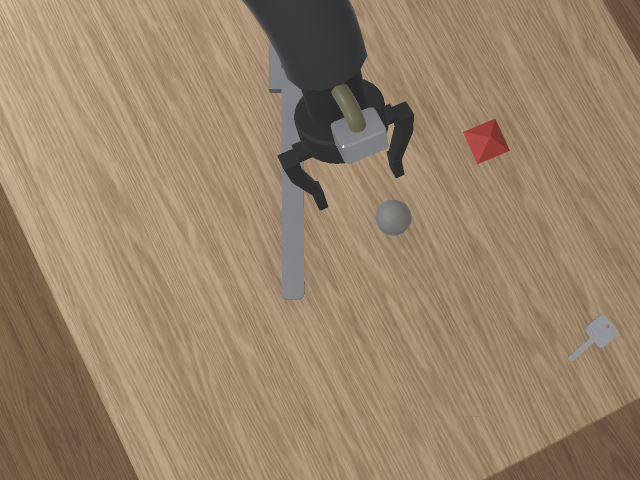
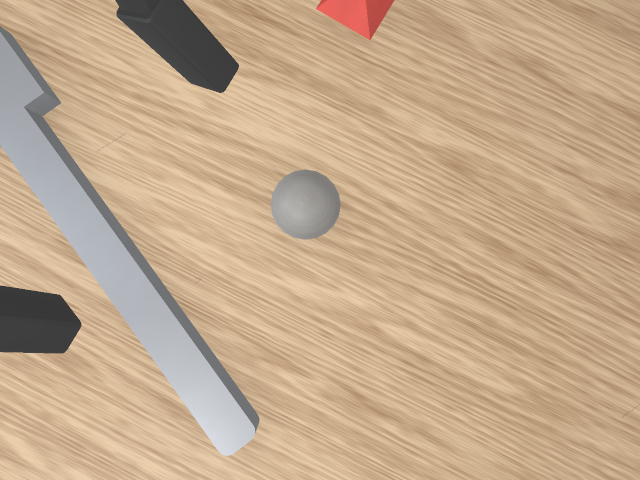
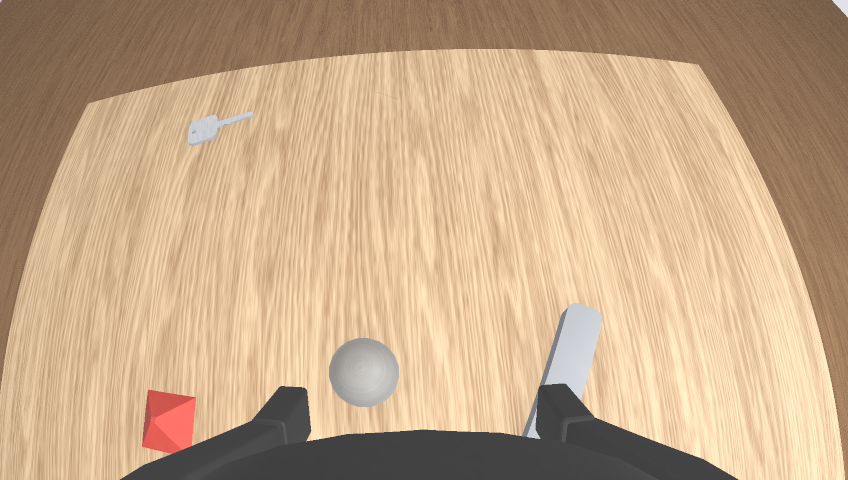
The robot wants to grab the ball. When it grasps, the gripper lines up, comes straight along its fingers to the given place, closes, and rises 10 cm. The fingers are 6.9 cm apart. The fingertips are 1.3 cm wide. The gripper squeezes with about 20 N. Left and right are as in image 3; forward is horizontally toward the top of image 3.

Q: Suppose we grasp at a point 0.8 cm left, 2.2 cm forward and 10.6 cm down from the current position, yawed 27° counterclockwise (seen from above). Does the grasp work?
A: No.
